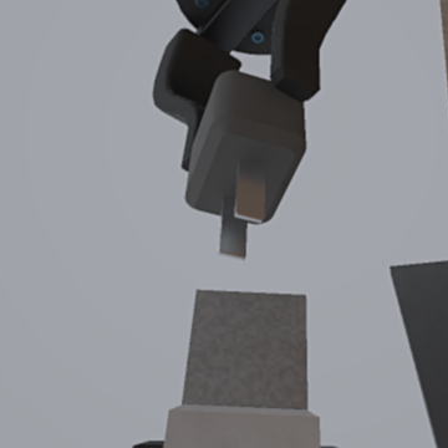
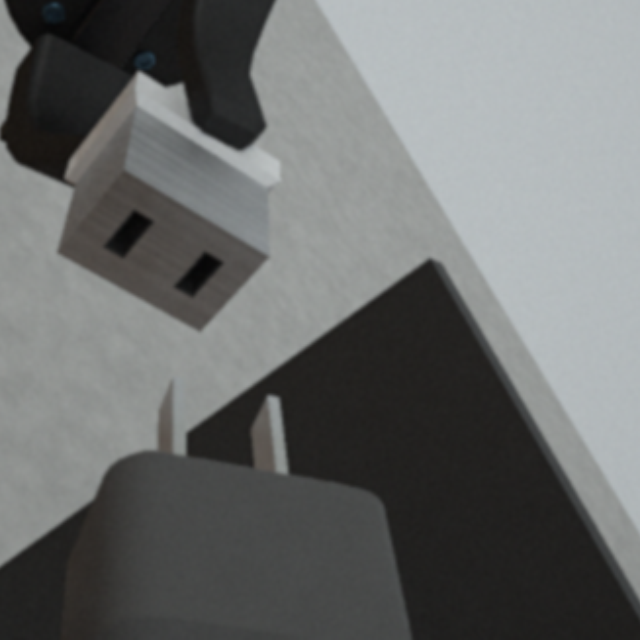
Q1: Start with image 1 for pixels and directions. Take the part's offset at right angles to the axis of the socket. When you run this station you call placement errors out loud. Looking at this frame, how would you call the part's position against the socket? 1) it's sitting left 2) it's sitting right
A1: 1
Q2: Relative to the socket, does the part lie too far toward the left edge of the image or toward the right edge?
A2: It lies too far toward the left edge.
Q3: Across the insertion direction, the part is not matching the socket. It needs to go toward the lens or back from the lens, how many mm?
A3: Toward the lens, 8.8 mm.
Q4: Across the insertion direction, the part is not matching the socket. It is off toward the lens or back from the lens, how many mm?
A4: Back from the lens, 8.8 mm.
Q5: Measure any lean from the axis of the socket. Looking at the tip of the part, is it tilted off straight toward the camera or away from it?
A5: Toward
